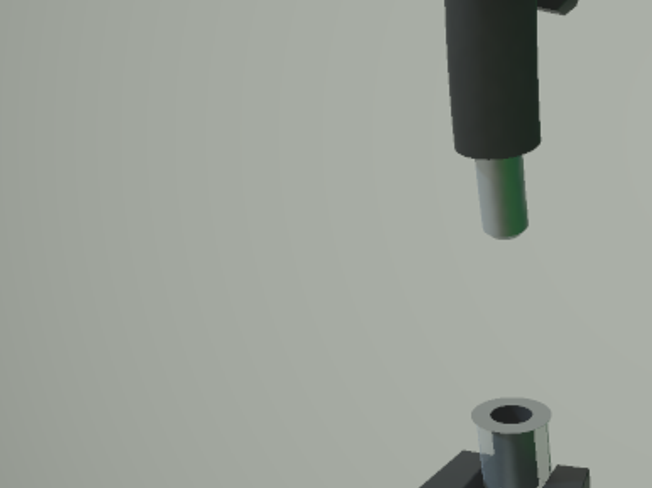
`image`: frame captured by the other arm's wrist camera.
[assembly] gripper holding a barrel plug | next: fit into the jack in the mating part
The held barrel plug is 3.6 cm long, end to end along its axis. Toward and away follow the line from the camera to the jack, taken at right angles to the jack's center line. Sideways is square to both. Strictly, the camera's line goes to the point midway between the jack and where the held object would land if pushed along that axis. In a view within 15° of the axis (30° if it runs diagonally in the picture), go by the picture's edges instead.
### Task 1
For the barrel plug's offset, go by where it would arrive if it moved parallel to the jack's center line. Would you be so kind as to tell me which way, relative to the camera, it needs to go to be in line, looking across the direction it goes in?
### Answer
Away from the camera
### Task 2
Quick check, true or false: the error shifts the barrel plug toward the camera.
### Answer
True
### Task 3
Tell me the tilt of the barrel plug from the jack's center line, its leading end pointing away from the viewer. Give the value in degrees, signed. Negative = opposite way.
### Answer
17
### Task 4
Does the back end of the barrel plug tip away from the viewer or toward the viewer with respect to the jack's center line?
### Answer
Toward
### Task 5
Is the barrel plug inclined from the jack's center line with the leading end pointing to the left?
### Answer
No
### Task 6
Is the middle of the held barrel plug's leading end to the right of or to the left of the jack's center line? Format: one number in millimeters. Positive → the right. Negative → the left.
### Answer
0
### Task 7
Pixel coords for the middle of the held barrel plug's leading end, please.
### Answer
(506, 232)
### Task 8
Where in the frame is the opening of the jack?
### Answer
(511, 414)
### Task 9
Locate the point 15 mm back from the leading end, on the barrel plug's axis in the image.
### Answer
(495, 108)
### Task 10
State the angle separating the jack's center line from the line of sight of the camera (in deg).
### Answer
64 degrees
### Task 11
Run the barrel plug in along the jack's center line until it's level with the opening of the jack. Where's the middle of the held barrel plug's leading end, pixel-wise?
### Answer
(516, 432)
